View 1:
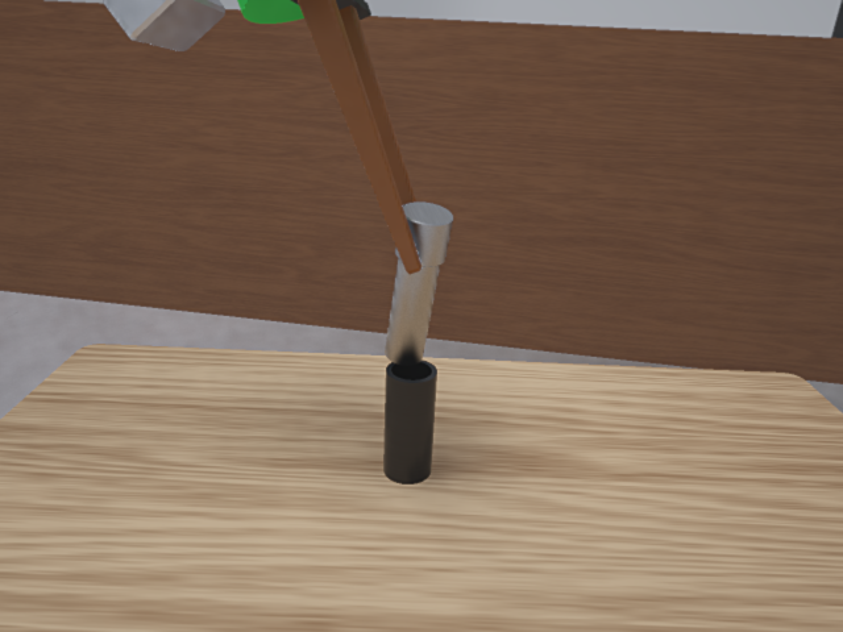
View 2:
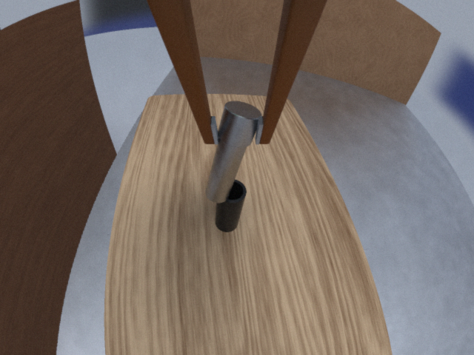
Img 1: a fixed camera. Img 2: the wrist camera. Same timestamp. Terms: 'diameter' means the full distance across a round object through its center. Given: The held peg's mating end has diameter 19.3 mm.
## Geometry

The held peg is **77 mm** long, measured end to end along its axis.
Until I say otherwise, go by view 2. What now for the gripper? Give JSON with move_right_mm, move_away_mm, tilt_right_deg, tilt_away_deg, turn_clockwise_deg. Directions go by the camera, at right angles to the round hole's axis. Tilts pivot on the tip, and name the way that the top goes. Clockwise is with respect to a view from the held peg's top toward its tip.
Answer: {"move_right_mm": 12.1, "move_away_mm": 6.7, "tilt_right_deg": -8, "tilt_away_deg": -8, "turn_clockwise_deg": 0}

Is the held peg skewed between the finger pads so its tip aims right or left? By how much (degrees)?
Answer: 15° left
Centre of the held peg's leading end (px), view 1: (403,353)
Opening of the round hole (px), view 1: (411,370)
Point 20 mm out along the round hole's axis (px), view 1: (413,332)
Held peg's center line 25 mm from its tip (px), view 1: (410,312)
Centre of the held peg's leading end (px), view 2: (216,193)
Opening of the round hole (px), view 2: (231,190)
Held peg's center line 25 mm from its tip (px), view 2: (223,171)
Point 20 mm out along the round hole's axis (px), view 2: (234,175)
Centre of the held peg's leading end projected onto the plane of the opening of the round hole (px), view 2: (216,195)
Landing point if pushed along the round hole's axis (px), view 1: (403,357)

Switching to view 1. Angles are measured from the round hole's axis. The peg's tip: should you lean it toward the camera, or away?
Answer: toward

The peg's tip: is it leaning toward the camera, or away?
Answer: away

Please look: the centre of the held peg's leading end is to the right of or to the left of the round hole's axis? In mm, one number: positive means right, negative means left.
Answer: -4.2
